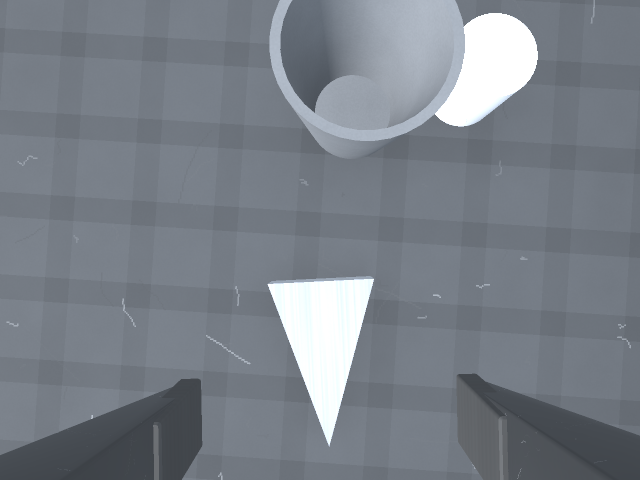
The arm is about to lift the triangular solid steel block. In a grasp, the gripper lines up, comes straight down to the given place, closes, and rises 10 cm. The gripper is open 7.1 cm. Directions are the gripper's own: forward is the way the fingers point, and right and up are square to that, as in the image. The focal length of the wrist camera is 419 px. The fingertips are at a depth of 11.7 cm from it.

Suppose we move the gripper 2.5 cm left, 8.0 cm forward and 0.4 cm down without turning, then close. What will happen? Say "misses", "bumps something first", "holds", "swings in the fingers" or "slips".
bumps something first

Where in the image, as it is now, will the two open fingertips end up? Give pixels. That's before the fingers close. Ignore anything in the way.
(199, 353) and (349, 351)
